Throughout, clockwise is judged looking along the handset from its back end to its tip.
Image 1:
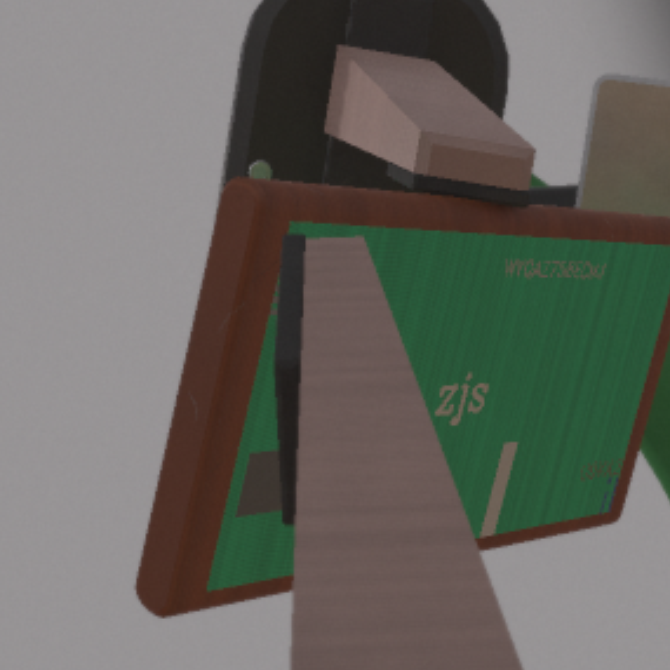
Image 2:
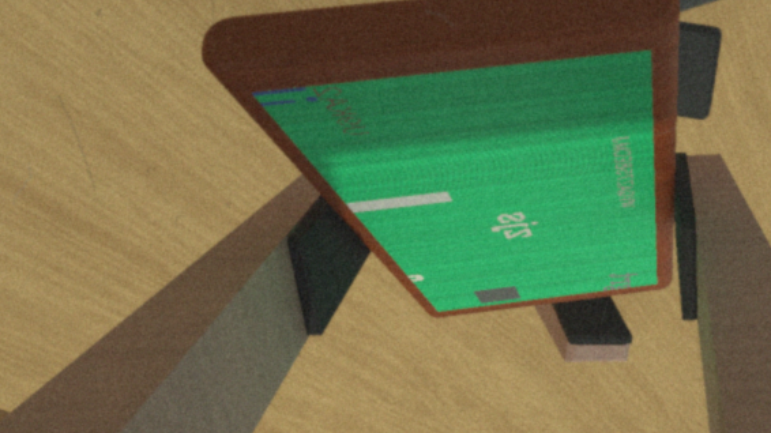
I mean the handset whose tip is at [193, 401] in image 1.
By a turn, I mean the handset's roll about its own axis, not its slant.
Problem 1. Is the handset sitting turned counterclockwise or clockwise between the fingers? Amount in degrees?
5° counterclockwise
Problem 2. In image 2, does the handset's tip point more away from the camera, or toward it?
Away
